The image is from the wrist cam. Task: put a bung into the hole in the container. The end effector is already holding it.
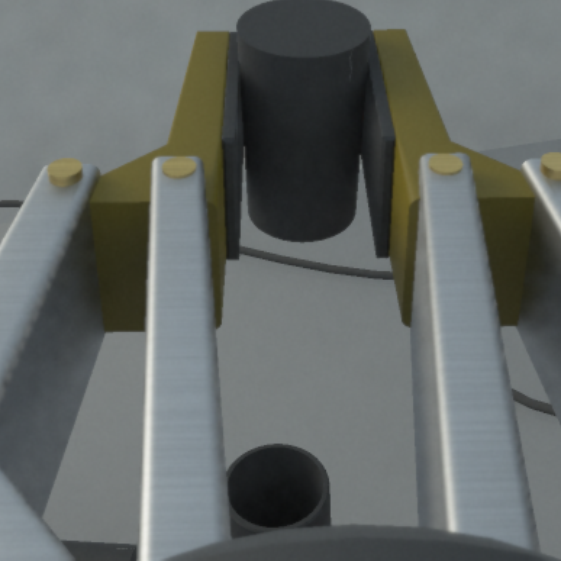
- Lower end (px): (301, 207)
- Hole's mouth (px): (275, 485)
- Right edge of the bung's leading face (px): (355, 206)
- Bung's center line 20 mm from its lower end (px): (302, 114)
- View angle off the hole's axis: 41 degrees
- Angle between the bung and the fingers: 89 degrees
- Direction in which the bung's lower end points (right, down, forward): [0.00, 0.89, 0.46]
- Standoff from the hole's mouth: 75.7 mm
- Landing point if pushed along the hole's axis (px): (313, 501)
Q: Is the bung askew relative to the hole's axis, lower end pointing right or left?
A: Left
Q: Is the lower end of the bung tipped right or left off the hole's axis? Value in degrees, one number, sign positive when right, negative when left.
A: -2
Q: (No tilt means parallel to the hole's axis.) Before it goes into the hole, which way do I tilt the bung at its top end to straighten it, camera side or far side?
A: Far side
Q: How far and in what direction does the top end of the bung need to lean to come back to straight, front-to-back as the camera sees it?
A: 3° away from the camera
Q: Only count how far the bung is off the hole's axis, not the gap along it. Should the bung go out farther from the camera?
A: Yes
